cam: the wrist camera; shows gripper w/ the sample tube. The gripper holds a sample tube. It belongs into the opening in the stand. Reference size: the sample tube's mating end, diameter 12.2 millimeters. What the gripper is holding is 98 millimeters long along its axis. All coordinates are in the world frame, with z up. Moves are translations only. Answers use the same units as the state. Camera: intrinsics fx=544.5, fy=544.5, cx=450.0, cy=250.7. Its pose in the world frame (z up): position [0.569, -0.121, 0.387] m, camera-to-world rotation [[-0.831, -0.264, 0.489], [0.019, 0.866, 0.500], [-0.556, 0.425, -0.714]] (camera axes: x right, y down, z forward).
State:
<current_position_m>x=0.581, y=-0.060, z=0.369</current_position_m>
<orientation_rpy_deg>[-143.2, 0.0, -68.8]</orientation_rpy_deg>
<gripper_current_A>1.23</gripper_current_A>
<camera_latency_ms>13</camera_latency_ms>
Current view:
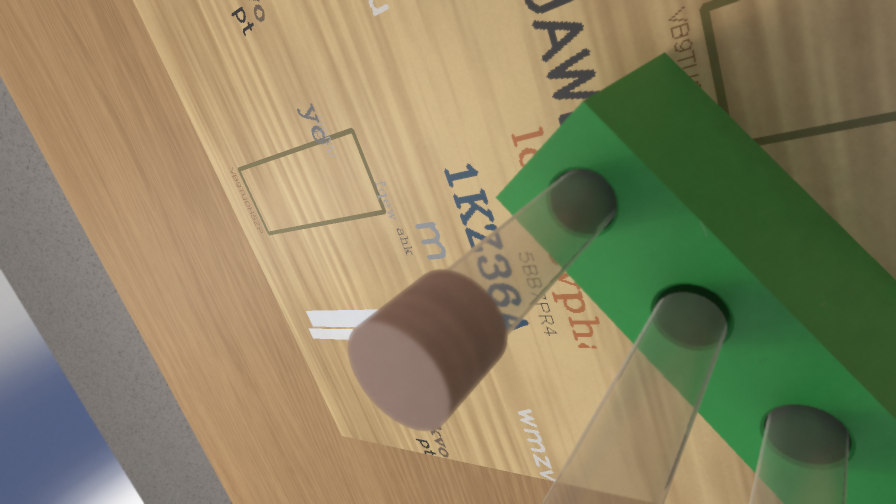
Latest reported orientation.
[-143.2, 0.0, -68.8]

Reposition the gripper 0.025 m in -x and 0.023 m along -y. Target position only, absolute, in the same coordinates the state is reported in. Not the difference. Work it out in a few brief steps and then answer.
Now at x=0.581, y=-0.060, z=0.369
Move by x=-0.025, y=-0.023, z=0.000
x: 0.581 - 0.025 = 0.556
y: -0.060 - 0.023 = -0.083
z: 0.369 + 0.000 = 0.369
Answer: x=0.556, y=-0.083, z=0.369
